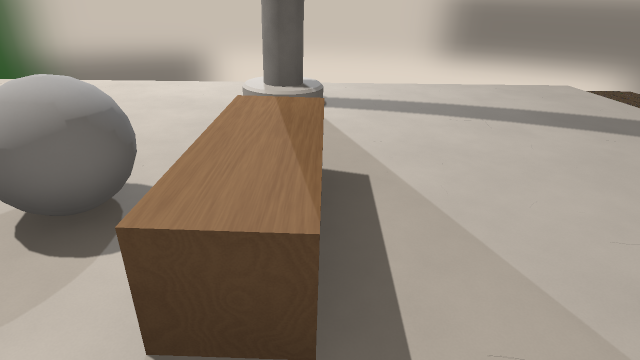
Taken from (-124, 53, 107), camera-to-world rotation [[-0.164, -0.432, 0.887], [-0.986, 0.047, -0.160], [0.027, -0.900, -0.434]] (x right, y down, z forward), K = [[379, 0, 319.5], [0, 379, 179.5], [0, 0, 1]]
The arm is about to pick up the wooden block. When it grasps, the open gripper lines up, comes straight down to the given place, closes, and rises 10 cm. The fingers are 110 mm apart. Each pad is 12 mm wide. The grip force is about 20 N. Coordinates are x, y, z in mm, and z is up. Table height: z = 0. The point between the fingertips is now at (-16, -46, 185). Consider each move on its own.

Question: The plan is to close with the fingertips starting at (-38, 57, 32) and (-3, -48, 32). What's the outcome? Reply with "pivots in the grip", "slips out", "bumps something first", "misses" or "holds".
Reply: bumps something first

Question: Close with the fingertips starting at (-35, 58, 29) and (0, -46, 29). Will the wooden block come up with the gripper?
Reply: No.

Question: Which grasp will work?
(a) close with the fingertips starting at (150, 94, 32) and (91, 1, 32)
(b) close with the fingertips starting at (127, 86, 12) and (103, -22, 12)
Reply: (b)

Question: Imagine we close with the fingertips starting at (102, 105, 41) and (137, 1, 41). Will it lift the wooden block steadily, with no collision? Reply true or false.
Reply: false

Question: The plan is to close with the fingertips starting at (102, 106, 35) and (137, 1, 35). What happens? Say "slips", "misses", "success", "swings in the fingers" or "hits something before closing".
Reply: slips

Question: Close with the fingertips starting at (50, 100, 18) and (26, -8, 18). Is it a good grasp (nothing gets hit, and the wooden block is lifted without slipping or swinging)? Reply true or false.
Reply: true

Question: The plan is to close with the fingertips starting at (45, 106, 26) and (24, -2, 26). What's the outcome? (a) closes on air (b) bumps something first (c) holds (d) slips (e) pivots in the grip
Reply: c

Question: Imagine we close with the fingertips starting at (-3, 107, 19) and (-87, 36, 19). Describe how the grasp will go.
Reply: A finger catches its edge, and pushes it aside.

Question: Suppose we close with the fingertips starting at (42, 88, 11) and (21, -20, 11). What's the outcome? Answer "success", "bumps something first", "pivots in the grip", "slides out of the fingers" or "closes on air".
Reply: success

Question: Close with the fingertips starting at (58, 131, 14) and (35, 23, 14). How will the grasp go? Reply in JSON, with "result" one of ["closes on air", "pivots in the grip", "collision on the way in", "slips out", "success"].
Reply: {"result": "collision on the way in"}
